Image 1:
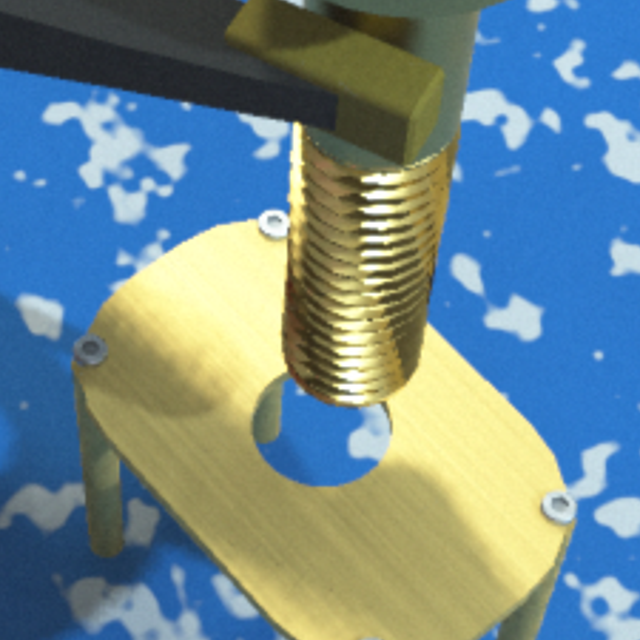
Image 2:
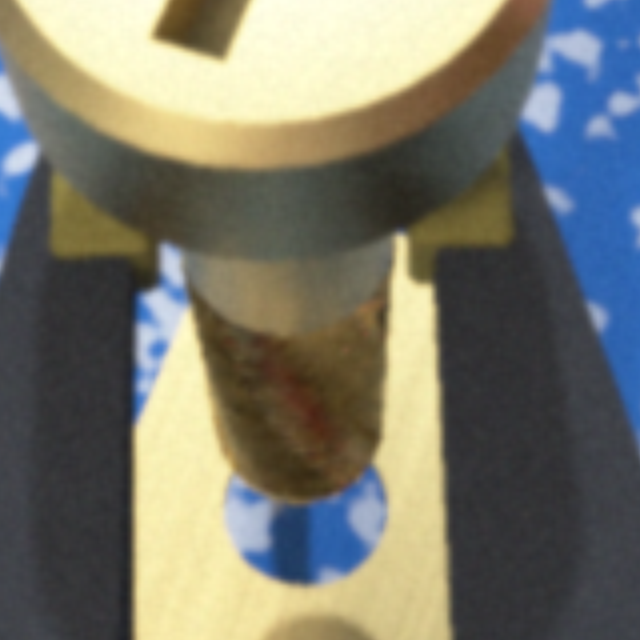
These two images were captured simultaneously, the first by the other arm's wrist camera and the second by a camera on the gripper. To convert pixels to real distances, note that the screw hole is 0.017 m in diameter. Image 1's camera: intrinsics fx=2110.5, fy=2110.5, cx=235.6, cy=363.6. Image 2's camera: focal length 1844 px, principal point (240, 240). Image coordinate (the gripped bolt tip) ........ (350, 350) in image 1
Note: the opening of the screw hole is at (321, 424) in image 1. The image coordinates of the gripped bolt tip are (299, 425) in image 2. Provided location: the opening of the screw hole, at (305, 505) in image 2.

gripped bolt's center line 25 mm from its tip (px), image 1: (365, 223)
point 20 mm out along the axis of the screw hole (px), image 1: (330, 337)
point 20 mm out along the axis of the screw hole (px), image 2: (301, 447)
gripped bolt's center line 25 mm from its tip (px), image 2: (293, 330)
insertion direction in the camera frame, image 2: [0.05, 0.40, 0.92]
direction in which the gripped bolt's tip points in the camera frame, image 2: [0.05, 0.40, 0.92]
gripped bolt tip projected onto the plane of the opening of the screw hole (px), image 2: (303, 482)
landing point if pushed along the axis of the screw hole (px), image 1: (340, 431)

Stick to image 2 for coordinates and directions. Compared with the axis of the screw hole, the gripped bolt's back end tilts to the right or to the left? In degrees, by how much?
0 degrees

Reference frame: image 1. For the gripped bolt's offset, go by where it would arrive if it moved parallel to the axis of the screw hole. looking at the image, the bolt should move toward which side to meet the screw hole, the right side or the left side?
the left side

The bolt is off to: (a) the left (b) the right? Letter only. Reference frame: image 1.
b
